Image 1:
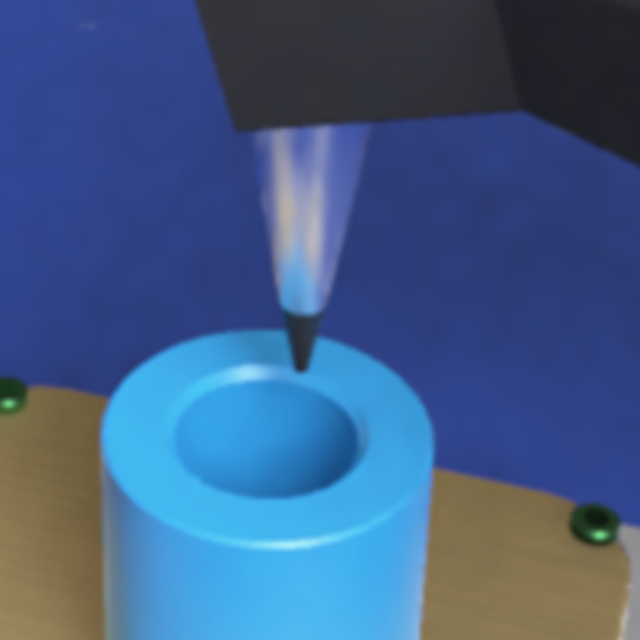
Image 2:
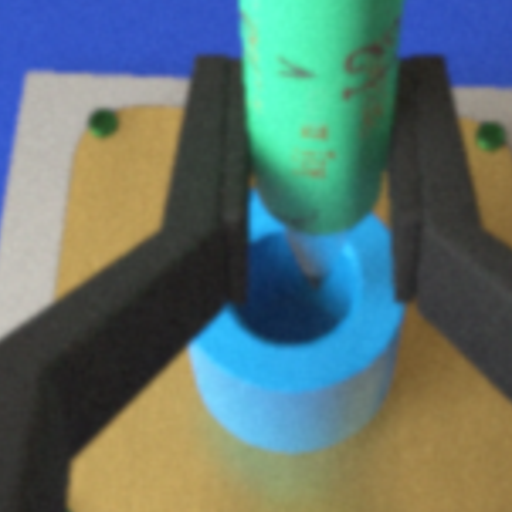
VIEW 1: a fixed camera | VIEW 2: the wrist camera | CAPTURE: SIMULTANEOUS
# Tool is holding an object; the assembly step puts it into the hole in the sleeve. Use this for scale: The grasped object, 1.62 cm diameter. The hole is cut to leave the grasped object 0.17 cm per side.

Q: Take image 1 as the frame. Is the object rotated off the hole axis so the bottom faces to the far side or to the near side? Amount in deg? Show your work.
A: If it were straight, the object would be seen about 52° from end-on
It's seen about 52° from end-on
Its rear end leans 52 - 52 = 0°
So: 0 degrees

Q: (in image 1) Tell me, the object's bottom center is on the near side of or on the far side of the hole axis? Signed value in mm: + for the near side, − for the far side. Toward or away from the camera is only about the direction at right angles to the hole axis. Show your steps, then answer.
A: Image 1: bottom at [301, 368], hole at [266, 429]
Image 2: bottom at [316, 284], hole at [292, 283]
Let g be the gap along the axis, d the offset away from image 1's camera, and s the offset to the right in image 1
s ≈ 3.4 mm
In image 1 it looks 6.5 mm out along the axis: 0.77 g + 0.64 d - 0.01 s = 6.5
In image 2 it looks 3.6 mm across the axis (right is positive): 0.98 d + 0.19 s = 3.6
Solving: g = 6.0 mm, d = 3.0 mm
So: -3.0
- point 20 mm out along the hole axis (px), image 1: [270, 276]
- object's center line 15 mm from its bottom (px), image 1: [305, 252]
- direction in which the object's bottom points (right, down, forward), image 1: [0.02, 0.86, 0.52]
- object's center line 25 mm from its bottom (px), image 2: [318, 213]
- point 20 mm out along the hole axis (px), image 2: [291, 229]
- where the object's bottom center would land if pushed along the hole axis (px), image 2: [316, 299]
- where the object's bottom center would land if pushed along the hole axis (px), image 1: [299, 412]
